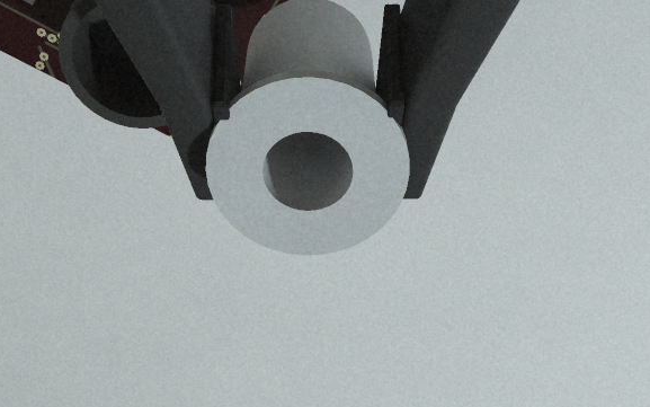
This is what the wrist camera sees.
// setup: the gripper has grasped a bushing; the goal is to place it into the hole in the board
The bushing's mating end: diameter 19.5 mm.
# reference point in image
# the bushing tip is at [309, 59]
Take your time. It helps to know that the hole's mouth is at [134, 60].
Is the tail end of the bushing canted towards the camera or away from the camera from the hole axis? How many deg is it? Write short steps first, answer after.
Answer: If it were straight, the bushing would be seen about 25° from end-on
It's seen about 25° from end-on
Its tail end leans 25 - 25 = 0°
Answer: 0 deg
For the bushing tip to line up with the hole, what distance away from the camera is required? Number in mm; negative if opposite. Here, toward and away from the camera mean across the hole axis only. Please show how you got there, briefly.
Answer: Tip at [309, 59], hole at [134, 60]
Gap along the axis ≈ 1.2 mm
Pushed straight in, it lands at [309, 55]
Its miss has a component of 37.8 px towards the camera
Scale that way ≈ 5.98 px/mm
Offset = 37.8 / 5.98 = 6.3 mm
Answer: 6.3
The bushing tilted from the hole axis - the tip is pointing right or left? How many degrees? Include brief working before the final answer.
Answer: Tip at [309, 59]
30 mm back along its center line: [308, 157]
If it were straight, that would be at [310, 158]
The difference has a component of 2.4 px left
At about 7.53 px/mm, that's 2.4 / 7.53 = 0.3 mm
Its tail end leans asin(0.3 / 30) = 1° that way, so its tip points right
Answer: 1 deg right
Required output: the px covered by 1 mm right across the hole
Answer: 6.5
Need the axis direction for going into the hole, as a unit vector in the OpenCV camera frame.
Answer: [-0.01, -0.66, 0.75]
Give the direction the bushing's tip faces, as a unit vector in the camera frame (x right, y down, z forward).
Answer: [0.00, -0.65, 0.76]
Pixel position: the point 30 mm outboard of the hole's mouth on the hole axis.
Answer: [104, 159]
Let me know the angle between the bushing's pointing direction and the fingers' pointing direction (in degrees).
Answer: 61
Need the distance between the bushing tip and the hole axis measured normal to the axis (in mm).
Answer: 27.5
